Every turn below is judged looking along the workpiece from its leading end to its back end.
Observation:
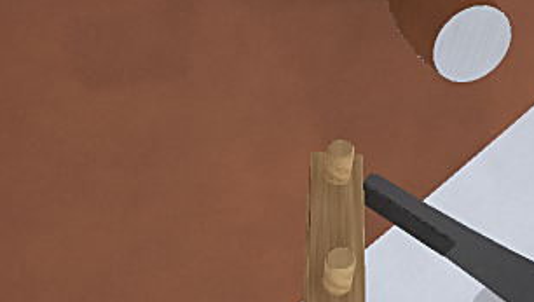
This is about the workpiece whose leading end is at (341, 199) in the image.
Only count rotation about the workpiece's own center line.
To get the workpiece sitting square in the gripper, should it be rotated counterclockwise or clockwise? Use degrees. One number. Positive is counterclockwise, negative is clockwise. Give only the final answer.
-26.1
